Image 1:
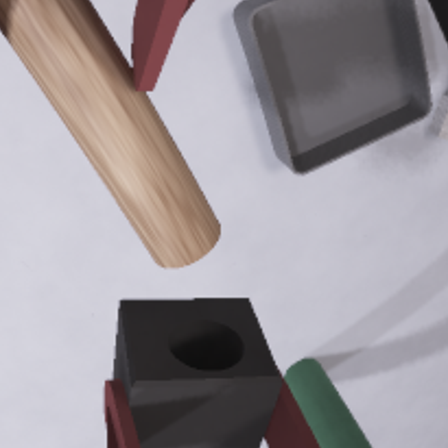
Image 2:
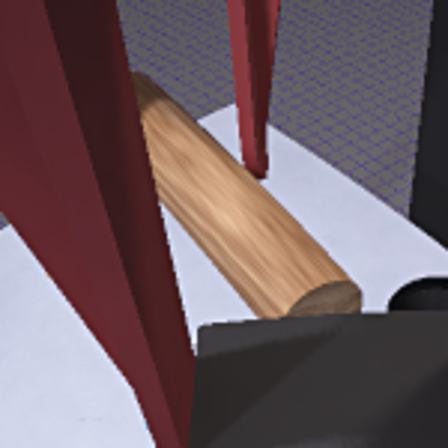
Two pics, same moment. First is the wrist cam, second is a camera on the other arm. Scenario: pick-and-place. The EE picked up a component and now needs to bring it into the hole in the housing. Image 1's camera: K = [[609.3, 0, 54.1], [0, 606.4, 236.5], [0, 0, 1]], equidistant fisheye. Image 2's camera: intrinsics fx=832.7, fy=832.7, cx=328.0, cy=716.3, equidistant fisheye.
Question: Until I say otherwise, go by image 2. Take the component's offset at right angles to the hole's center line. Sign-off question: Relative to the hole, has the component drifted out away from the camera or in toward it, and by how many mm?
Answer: Out away from the camera, 17.5 mm
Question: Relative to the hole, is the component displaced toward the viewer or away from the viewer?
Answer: Away from the viewer
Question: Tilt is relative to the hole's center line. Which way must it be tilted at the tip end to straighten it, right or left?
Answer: left
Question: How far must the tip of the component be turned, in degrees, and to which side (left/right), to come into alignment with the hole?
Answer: 32 degrees, left
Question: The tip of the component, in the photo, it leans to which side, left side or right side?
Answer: right
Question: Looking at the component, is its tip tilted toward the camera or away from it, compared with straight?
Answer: toward
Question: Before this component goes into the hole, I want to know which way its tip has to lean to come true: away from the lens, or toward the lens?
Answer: Away from the lens
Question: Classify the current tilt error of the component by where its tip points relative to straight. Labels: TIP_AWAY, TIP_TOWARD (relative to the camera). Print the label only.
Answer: TIP_TOWARD
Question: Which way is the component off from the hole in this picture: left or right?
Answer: left
